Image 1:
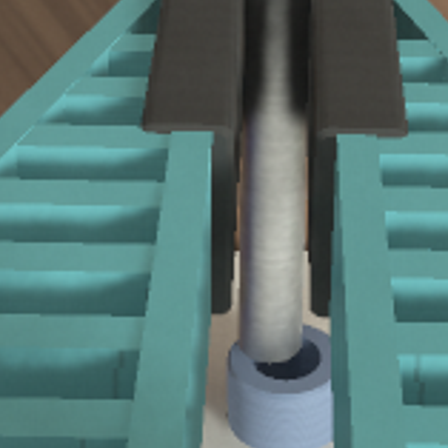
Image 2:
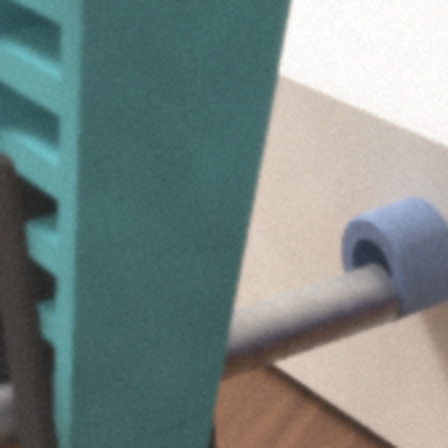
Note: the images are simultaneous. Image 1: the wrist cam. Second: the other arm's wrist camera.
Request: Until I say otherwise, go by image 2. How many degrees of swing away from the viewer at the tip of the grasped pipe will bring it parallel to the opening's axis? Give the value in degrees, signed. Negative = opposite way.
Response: 0
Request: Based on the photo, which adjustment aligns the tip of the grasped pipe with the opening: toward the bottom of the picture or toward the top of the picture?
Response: Up
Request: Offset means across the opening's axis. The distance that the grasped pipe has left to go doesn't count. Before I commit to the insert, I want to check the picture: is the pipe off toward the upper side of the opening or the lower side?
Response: It's off toward the lower side in the picture.
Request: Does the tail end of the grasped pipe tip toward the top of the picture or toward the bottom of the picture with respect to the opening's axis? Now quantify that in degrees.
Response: Up, 2°
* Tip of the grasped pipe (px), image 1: (269,341)
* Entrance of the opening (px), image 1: (286,356)
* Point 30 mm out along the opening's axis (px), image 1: (286,105)
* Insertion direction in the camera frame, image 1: [0.00, 0.93, 0.37]
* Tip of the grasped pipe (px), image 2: (380,293)
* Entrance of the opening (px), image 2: (372,270)
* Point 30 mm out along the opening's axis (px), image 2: (135,358)
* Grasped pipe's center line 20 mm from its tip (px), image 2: (224,346)
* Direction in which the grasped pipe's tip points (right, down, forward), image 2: [0.83, -0.28, 0.47]
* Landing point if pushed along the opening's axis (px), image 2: (382,292)
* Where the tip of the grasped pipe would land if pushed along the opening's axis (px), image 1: (269,343)
